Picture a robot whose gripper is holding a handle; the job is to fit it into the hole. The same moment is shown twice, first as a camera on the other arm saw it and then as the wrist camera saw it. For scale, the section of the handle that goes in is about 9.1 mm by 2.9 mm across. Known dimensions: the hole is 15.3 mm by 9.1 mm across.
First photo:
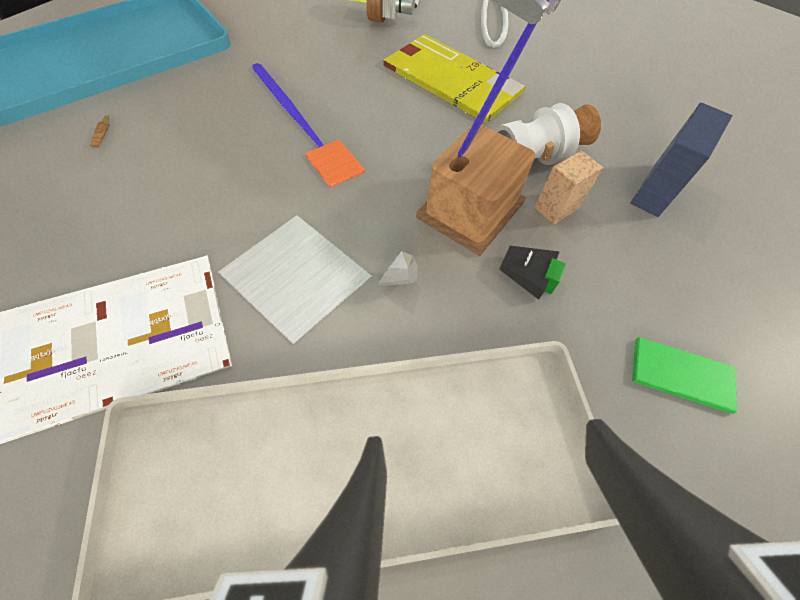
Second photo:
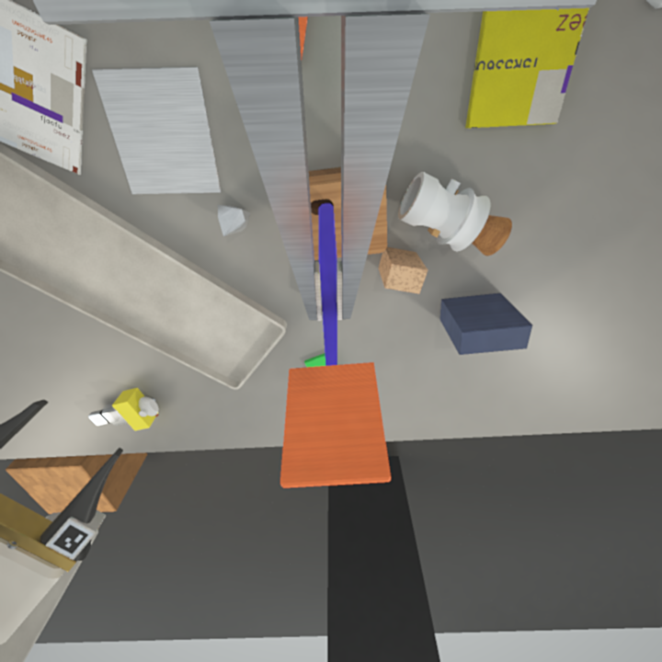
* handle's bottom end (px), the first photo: [460, 155]
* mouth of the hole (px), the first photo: [459, 163]
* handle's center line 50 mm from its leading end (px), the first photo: [496, 89]
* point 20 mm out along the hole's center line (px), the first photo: [464, 137]
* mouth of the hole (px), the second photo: [321, 207]
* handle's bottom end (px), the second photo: [326, 205]
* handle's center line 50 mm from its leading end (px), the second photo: [327, 250]
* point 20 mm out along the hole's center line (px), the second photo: [320, 214]
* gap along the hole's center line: 0.0038 m
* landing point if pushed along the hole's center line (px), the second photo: [326, 203]
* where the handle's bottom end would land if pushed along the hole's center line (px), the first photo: [459, 159]

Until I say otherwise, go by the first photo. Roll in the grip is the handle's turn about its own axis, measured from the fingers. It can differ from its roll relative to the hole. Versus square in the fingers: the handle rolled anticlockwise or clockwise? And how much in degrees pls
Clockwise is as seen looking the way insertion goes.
anticlockwise, 4°

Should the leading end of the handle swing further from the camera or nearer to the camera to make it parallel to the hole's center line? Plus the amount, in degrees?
nearer, 6°

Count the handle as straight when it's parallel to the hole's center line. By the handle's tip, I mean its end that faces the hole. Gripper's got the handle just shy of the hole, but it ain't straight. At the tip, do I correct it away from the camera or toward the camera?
Toward

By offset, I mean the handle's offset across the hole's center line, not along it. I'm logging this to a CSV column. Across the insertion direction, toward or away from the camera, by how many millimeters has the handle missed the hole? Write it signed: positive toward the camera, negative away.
-3.5

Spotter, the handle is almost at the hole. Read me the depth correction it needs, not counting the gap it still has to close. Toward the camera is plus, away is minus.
+3.5 mm

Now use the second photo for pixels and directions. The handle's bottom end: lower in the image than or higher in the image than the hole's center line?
higher
